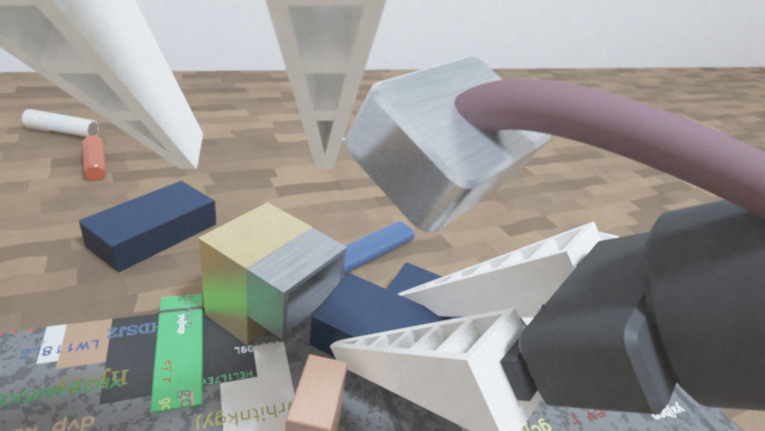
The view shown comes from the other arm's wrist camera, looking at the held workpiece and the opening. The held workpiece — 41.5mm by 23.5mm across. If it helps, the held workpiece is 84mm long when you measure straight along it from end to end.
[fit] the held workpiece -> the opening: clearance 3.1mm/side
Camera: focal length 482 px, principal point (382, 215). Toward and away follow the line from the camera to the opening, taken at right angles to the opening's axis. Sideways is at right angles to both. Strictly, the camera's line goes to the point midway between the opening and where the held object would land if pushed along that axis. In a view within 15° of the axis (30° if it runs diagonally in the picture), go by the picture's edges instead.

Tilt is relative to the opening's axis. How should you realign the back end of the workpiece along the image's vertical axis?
Tilt it down
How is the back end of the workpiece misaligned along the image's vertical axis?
Tilted up
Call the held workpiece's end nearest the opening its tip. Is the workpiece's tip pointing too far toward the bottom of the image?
Yes
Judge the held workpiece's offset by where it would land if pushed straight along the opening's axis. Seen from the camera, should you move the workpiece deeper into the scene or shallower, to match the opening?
Shallower
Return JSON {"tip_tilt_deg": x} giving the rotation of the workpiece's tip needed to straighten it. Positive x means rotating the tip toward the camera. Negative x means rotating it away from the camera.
{"tip_tilt_deg": -7}
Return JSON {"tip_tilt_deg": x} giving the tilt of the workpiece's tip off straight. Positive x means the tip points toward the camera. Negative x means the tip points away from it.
{"tip_tilt_deg": 7}
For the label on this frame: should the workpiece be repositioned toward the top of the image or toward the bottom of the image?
Top
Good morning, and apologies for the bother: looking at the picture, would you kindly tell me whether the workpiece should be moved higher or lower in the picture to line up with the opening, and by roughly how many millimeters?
Higher, by 3 mm
